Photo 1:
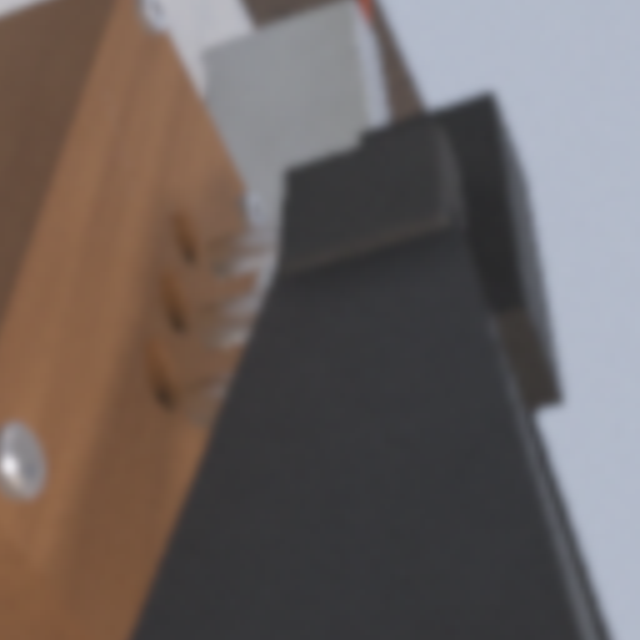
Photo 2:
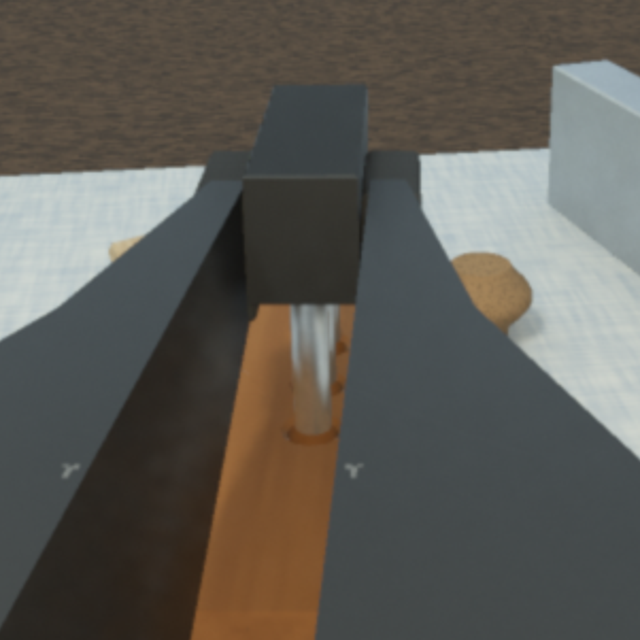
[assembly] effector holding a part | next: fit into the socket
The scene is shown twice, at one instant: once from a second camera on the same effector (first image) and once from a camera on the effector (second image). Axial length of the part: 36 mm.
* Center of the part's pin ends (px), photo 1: [204, 328]
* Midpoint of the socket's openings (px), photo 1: [175, 301]
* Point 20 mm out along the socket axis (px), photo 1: [343, 252]
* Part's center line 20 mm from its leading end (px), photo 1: [379, 278]
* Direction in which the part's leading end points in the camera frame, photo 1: [-0.94, 0.30, 0.17]
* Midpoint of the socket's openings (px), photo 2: [318, 384]
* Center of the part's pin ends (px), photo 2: [319, 378]
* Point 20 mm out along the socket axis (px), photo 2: [314, 254]
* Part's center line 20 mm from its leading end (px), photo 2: [315, 243]
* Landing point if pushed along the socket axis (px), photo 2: [319, 403]
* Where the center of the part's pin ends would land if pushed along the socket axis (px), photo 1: [171, 336]

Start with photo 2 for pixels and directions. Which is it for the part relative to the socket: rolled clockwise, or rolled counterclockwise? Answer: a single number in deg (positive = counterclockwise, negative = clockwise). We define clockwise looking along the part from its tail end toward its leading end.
1

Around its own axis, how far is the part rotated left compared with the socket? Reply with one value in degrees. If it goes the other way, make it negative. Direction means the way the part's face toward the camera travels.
-1

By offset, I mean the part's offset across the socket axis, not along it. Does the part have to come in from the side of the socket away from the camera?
No

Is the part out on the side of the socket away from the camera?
No

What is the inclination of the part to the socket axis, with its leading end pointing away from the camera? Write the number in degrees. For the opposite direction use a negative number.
0

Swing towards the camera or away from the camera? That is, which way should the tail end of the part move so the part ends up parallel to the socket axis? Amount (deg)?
0°
